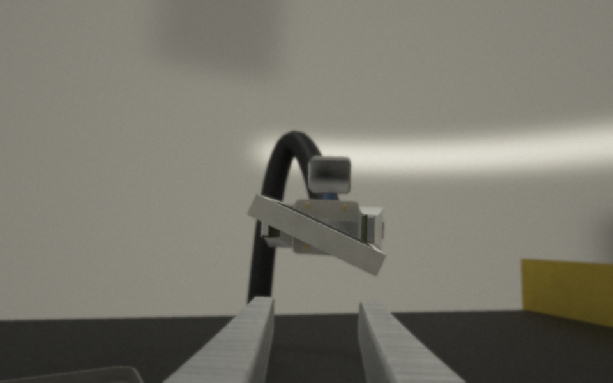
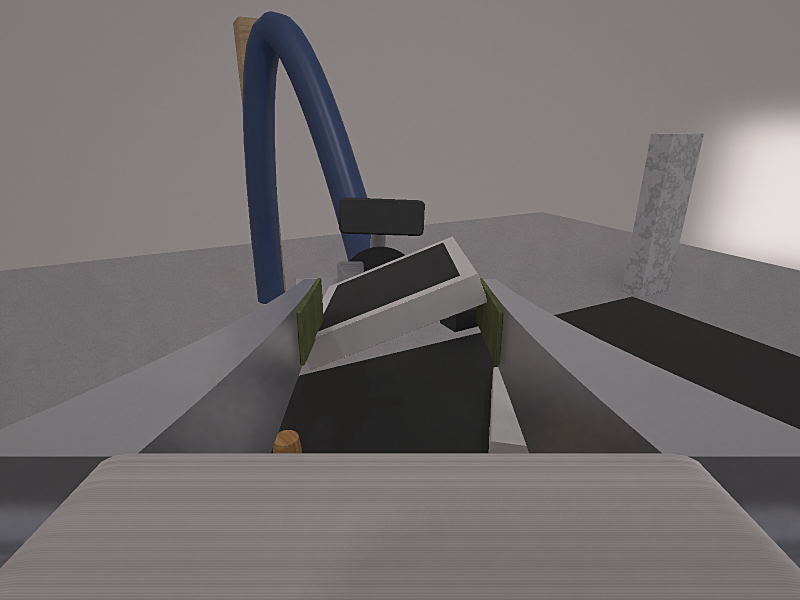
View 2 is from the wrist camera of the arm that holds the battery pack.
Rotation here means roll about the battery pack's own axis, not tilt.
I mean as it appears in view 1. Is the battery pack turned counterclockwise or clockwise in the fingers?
clockwise

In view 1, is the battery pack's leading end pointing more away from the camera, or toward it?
toward

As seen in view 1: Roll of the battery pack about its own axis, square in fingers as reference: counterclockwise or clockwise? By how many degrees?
22° clockwise

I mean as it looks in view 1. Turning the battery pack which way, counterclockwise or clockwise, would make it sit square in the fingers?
counterclockwise
